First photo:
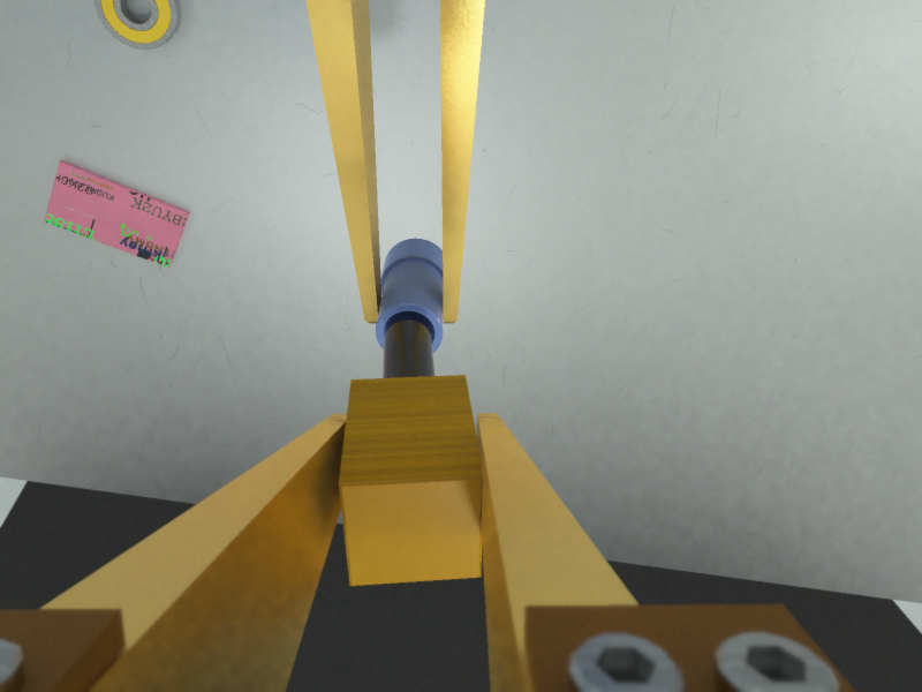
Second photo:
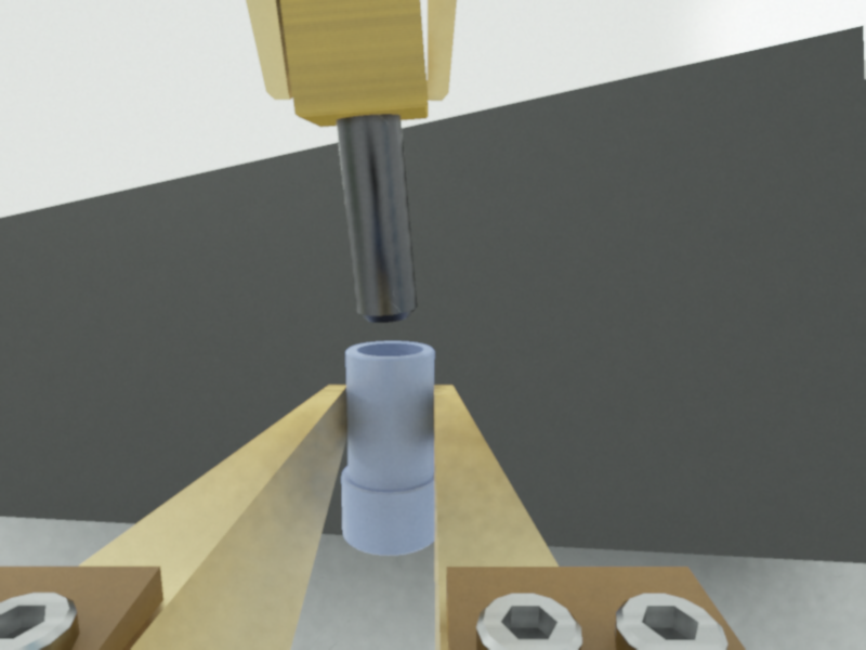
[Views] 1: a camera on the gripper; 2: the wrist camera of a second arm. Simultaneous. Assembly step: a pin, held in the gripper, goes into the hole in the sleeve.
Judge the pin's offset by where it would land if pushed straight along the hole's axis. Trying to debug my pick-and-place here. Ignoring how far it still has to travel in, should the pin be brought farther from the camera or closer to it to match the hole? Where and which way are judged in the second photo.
Farther
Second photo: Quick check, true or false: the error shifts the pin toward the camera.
True
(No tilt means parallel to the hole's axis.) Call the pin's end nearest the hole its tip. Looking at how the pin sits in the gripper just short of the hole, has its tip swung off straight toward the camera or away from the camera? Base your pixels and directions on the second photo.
Its tip has swung 4° away from the camera.
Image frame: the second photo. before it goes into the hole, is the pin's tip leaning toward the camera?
no
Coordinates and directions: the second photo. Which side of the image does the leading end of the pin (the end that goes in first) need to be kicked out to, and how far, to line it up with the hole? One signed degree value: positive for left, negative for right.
5°
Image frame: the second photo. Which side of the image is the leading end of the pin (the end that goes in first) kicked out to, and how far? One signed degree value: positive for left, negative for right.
-5°
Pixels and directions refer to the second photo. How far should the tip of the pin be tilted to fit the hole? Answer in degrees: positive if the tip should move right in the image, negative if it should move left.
-5°
